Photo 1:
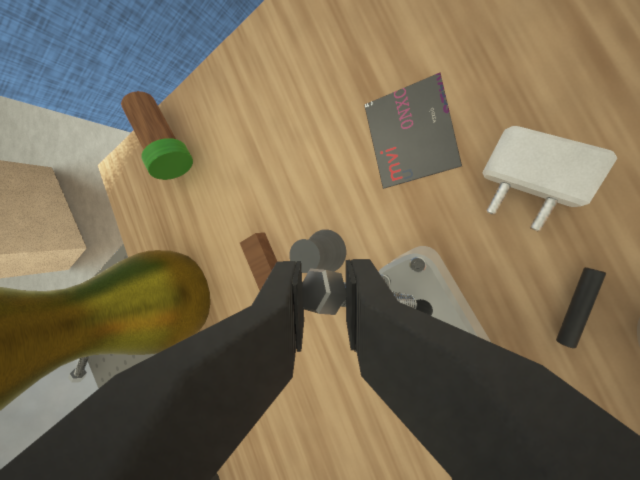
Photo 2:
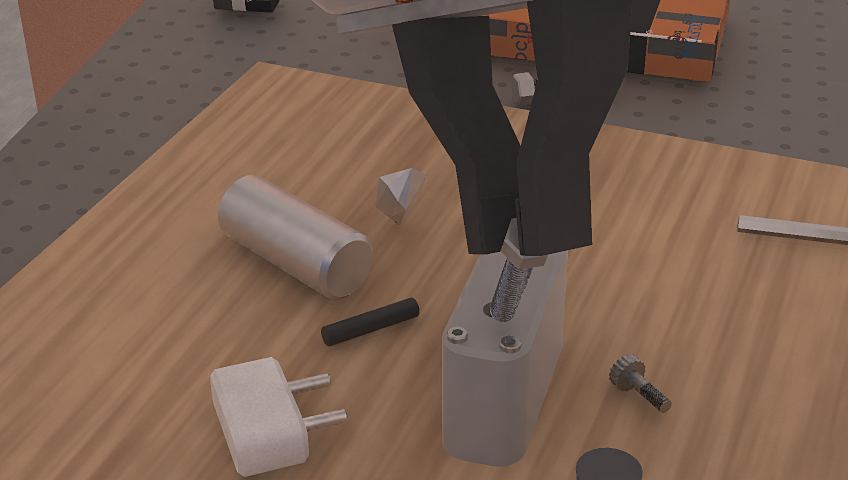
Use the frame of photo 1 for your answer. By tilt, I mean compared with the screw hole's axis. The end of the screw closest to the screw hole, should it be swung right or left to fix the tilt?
It should be swung left.
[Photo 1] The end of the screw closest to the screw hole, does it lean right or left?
It leans right.
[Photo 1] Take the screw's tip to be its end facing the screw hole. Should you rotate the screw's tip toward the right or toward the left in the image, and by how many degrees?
Toward the left, 30°
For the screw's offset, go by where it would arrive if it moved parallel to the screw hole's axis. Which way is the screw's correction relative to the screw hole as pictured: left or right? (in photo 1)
Right
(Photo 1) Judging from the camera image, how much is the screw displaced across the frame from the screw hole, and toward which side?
5.4 mm toward the left
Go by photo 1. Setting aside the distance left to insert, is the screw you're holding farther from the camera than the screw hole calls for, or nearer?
Nearer
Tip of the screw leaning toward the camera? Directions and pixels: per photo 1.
No
